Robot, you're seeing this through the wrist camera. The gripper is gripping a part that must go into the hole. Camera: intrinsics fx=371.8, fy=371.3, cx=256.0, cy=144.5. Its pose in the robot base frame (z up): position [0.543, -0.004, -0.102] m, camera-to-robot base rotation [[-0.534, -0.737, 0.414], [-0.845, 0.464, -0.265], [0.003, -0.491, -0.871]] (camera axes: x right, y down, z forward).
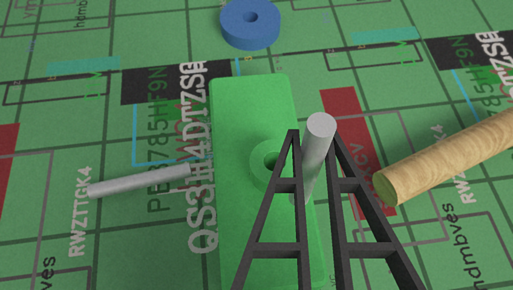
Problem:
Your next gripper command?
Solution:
Shift the part 13 mm to the left and 19 mm away from the viewer. Then push it straight in.
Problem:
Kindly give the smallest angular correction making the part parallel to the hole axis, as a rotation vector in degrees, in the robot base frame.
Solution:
[-1, 0, 0]
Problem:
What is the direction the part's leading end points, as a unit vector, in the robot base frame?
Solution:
[0.01, 0.01, -1.00]
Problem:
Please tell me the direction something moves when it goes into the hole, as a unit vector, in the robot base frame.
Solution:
[0.00, 0.00, -1.00]
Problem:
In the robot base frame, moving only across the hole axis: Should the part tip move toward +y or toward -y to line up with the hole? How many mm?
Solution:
4 mm -y
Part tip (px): (298, 197)
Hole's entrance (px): (274, 161)
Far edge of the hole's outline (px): (276, 151)
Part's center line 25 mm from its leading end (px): (307, 170)
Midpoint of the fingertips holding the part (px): (311, 133)
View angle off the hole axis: 27°
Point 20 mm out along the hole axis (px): (276, 138)
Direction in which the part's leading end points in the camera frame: [-0.02, 0.49, 0.87]
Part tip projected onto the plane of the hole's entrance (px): (296, 204)
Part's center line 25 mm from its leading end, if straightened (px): (305, 170)
